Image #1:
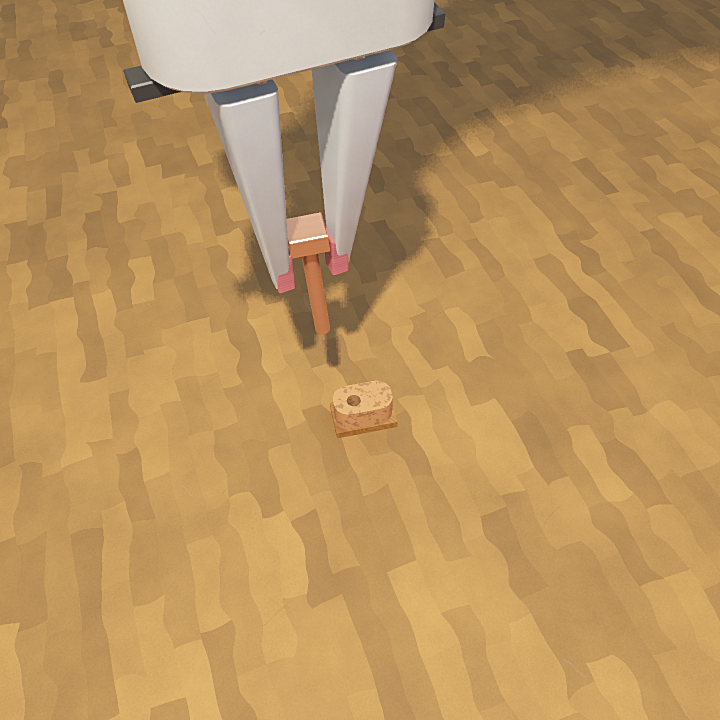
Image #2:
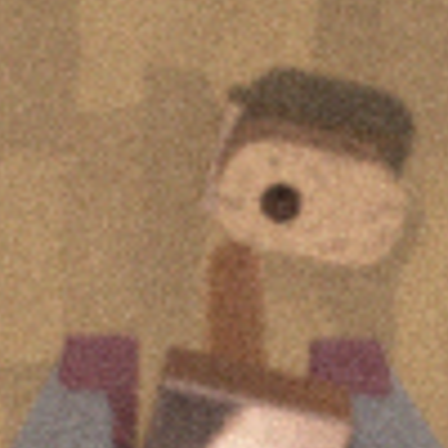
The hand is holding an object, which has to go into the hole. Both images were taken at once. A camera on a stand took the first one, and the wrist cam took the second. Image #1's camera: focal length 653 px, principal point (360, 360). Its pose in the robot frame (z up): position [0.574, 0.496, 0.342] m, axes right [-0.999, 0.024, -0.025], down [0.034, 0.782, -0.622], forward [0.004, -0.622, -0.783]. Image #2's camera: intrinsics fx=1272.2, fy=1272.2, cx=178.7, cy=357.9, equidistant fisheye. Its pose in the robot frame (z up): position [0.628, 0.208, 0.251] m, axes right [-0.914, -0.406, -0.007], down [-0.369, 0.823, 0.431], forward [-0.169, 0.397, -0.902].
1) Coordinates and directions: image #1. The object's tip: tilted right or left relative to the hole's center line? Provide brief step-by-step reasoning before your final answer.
Tip at (322, 328)
50 mm back along its center line: (310, 256)
If it were straight, that would be at (315, 258)
The difference has a component of 5.4 px left
At about 2.12 px/mm, that's 5.4 / 2.12 = 2.5 mm
Its back end leans asin(2.5 / 50) = 3° that way, so its tip points right
=> right
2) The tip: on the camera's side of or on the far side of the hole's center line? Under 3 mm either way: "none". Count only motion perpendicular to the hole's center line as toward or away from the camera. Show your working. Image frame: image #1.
Image #1: tip at (322, 328), hole at (353, 400)
Image #2: tip at (234, 268), hole at (281, 203)
Let g be the gap along the axis, d the offset away from image #1's camera, and s the offset to the right in image #1
s ≈ -14.1 mm
In image #1 it looks 38.9 mm out along the axis: 0.57 g + 0.82 d + 0.03 s = 38.9
In image #2 it looks 7.7 mm out along the axis: 0.33 g - 0.79 d + 0.52 s = 7.7
Solving: g = 60.2 mm, d = 6.1 mm
=> far side
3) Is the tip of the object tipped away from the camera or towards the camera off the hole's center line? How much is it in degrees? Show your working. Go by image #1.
Tip at (322, 328)
50 mm back along its center line: (310, 256)
If it were straight, that would be at (315, 258)
The difference has a component of 3.3 px away from the camera
At about 1.45 px/mm, that's 3.3 / 1.45 = 2.3 mm
Its back end leans asin(2.3 / 50) = 3° that way, so its tip points towards the camera
=> towards, 3°
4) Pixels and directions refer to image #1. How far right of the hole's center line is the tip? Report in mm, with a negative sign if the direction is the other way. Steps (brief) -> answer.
Tip at (322, 328), hole at (353, 400)
Gap along the axis ≈ 60.2 mm
Pushed straight in, it lands at (329, 394)
Its miss has a component of 23.4 px left
Scale that way ≈ 1.66 px/mm
Offset = 23.4 / 1.66 = 14.1 mm
=> -14.1
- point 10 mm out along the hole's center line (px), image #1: (353, 390)
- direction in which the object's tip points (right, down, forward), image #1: [0.08, 0.65, 0.75]
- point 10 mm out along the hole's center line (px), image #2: (284, 220)
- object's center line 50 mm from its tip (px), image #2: (235, 413)
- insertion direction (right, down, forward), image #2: [0.01, -0.43, 0.90]
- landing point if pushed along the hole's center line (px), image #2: (223, 150)
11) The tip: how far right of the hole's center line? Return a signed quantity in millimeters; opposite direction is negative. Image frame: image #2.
-9.2
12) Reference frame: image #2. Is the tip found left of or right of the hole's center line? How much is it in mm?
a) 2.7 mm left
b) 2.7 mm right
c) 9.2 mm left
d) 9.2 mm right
c
